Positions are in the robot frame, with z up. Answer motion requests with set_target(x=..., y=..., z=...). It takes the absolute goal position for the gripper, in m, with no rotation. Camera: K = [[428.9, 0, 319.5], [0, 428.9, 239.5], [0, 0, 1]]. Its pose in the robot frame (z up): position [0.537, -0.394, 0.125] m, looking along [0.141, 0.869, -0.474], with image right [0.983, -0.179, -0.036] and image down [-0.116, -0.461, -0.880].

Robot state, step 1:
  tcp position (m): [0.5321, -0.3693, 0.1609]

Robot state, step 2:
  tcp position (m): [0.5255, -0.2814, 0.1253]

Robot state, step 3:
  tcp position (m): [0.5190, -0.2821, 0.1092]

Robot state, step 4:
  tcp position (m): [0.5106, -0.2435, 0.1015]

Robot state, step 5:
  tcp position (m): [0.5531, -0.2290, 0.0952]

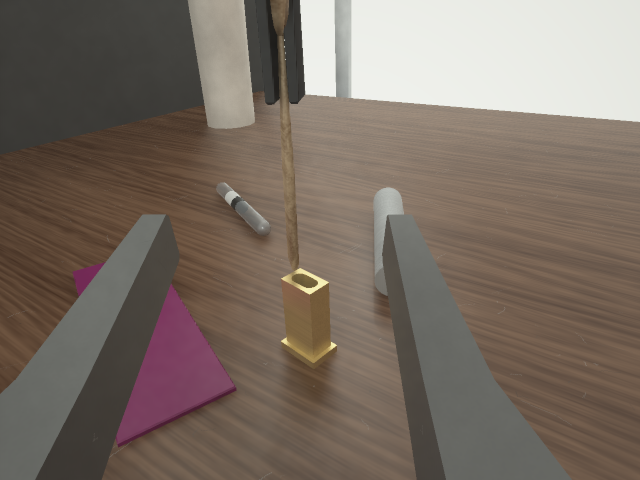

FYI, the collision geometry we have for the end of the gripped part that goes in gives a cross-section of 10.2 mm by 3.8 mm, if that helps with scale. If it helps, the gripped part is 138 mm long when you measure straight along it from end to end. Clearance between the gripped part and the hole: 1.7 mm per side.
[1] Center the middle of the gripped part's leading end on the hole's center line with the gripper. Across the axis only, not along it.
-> set_target(x=0.5565, y=-0.2392, z=0.0952)
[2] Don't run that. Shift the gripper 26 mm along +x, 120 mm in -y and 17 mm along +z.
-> set_target(x=0.5791, y=-0.3490, z=0.1122)
